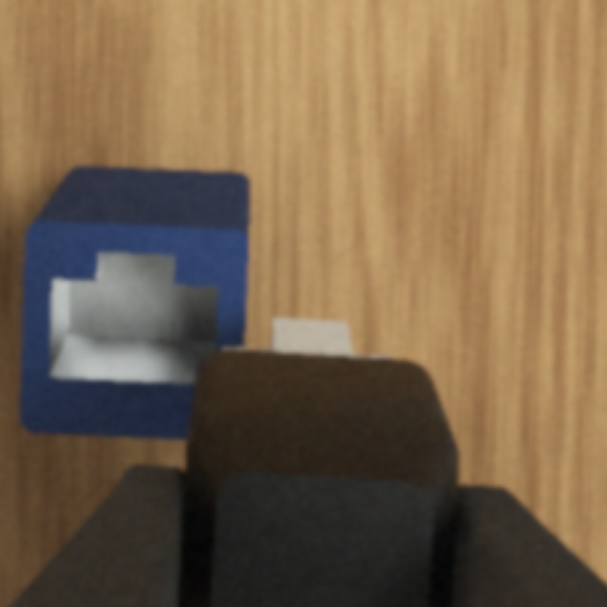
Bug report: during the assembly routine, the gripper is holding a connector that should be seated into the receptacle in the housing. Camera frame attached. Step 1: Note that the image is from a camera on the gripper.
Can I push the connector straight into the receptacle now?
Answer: Not yet. Shift the connector 12.5 mm to the left and 2.2 mm toward the top of the picture. Then slide it straight in.
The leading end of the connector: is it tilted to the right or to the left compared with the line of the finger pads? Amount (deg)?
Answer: 0.0°
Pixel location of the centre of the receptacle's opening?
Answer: [133, 332]
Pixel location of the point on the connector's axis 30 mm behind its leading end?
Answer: [317, 526]
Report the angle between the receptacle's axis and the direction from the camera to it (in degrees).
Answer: 12.1°
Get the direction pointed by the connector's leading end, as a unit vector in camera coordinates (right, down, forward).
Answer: [0.05, -0.08, 1.00]
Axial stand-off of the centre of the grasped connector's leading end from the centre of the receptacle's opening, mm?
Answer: Can't tell exactly from nearly end-on: roughly 0 to 13 mm. A side view would help.
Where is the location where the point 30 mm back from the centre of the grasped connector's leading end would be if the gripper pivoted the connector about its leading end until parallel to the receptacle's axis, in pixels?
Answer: [317, 527]
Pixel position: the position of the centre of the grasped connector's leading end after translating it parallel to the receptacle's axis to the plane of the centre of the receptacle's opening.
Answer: [302, 363]
